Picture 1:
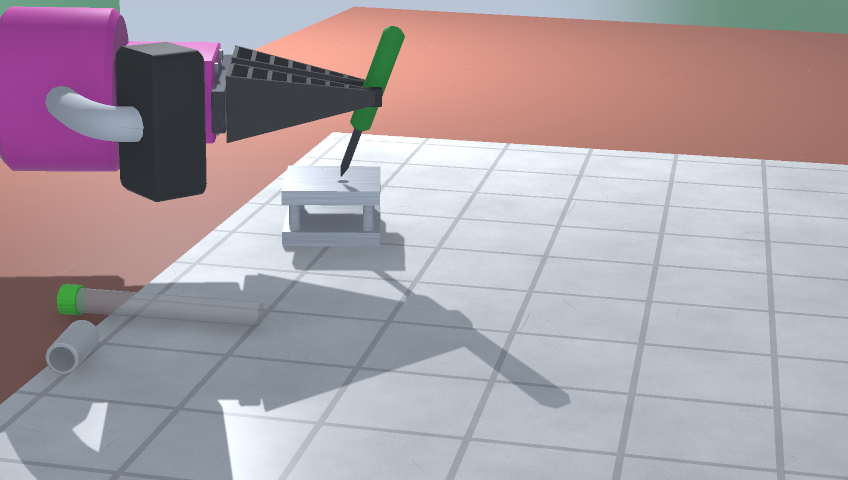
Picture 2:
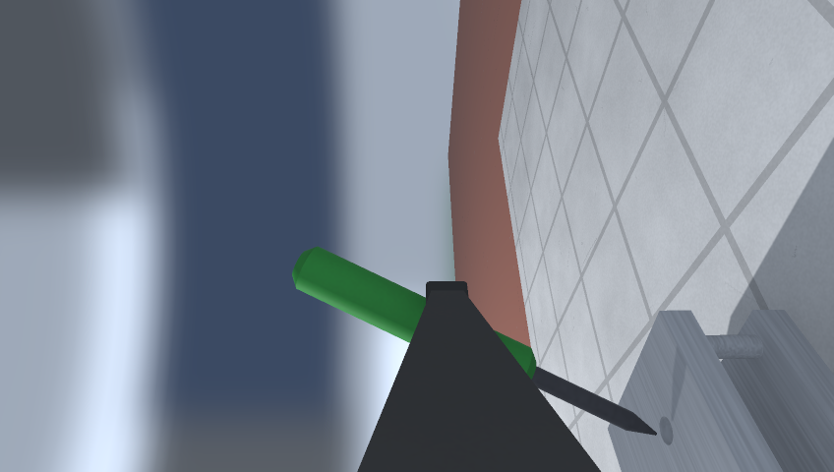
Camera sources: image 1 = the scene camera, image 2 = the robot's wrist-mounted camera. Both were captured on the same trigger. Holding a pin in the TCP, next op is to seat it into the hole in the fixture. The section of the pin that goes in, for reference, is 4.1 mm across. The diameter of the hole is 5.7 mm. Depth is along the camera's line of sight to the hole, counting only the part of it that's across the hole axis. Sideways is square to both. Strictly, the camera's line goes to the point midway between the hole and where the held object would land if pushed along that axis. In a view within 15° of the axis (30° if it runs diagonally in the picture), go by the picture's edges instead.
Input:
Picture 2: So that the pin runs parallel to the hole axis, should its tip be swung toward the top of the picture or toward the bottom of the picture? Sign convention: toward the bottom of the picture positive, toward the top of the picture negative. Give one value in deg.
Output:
-25

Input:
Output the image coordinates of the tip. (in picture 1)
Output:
(340, 176)

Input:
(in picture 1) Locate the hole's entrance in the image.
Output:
(343, 181)

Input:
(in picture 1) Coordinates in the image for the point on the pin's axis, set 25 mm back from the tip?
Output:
(356, 133)

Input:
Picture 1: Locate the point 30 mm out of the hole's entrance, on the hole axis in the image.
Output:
(343, 119)

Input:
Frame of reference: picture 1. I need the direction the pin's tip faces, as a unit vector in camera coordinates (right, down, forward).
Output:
[-0.33, 0.77, 0.55]

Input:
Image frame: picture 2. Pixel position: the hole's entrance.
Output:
(666, 430)

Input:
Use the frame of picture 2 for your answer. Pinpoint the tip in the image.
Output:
(656, 434)

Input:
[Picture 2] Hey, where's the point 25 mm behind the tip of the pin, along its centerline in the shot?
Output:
(545, 381)

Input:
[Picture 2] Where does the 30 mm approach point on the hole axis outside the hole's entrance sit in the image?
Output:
(522, 431)

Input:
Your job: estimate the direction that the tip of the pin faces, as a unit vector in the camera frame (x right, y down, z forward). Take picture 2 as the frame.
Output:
[0.90, 0.43, -0.03]

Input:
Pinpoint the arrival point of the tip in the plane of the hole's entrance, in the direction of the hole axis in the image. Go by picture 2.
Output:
(668, 433)

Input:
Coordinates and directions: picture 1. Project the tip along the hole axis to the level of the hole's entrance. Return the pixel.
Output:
(340, 181)

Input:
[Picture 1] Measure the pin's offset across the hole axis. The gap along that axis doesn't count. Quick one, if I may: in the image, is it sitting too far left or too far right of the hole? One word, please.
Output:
left

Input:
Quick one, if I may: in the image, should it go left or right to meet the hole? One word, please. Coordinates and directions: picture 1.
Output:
right
